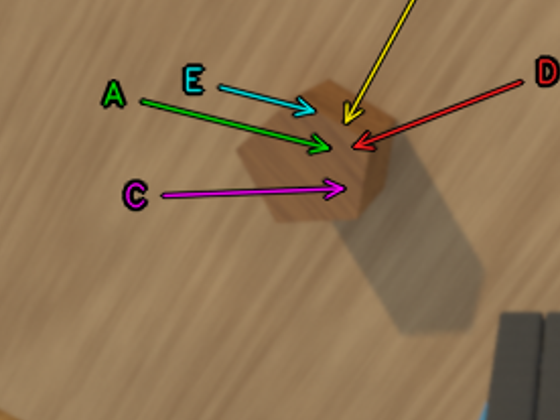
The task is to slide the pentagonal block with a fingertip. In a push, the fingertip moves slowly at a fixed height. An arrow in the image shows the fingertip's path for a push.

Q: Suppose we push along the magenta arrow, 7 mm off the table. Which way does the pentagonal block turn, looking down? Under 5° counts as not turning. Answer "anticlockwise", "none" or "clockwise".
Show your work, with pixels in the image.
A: The push goes from [163, 195] to [342, 188].
In the image, it goes mostly right.
The center of mass is at [324, 153]. Projected to the push's height, it's at [333, 146].
The push's line passes below the center of mass.
Pushing right, below the center of mass, turns it counterclockwise.
Answer: anticlockwise
